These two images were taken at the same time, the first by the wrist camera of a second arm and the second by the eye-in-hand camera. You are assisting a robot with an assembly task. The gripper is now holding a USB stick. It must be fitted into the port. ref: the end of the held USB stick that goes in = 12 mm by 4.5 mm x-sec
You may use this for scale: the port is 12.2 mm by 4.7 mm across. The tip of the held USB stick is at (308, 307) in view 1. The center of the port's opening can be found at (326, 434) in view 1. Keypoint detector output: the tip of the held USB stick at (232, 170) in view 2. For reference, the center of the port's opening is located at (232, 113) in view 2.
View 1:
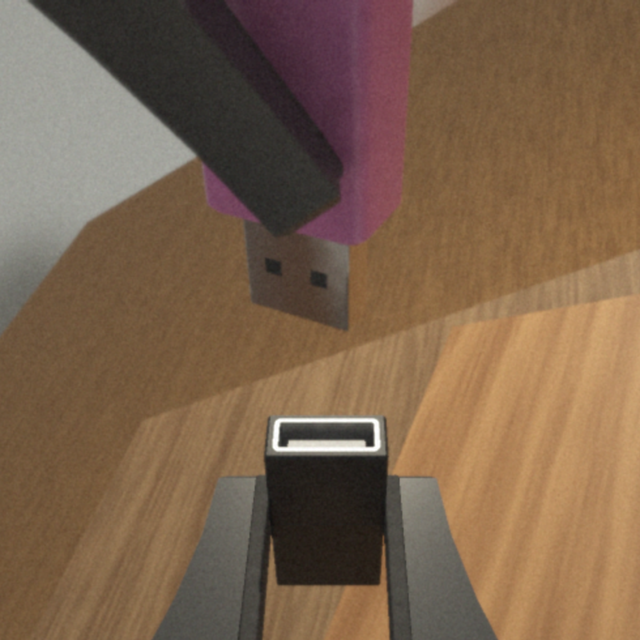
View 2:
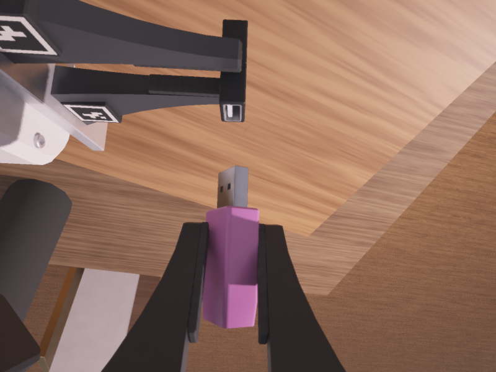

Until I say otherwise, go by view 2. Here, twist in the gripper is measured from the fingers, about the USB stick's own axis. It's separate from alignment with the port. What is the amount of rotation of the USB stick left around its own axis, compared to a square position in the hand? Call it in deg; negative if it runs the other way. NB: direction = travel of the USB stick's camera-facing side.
-27
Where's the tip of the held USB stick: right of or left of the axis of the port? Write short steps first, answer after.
Tip at (232, 170), port at (232, 113)
Gap along the axis ≈ 18.9 mm
Pushed straight in, it lands at (235, 111)
Its miss has a component of 2.4 px right
Scale that way ≈ 3.19 px/mm
Offset = 2.4 / 3.19 = 0.8 mm
Answer: right
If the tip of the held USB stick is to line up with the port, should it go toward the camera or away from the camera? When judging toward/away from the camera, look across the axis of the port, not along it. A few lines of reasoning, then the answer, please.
View 2: tip at (232, 170), port at (232, 113)
View 1: tip at (308, 307), port at (326, 434)
Let g be the gap along the axis, d the offset away from view 2's camera, and s the offset to the right in view 2
s ≈ 0.7 mm
In view 2 it looks 16.7 mm out along the axis: 0.92 g + 0.39 d = 16.7
In view 1 it looks -1.8 mm across the axis (right is positive): 1.0 d + 0.05 s = -1.8
Solving: g = 18.9 mm, d = -1.8 mm
Answer: away
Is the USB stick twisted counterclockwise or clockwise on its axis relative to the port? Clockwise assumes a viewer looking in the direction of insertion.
clockwise
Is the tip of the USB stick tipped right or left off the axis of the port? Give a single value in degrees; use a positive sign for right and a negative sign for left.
0
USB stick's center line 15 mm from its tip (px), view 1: (303, 178)
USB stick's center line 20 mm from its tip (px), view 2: (230, 237)
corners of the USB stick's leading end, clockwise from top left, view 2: (218, 172), (234, 164), (248, 167), (231, 174)
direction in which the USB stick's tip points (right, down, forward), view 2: [0.03, -0.98, 0.19]
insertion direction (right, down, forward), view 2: [0.03, -0.98, 0.19]
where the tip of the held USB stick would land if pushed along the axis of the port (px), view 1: (312, 430)
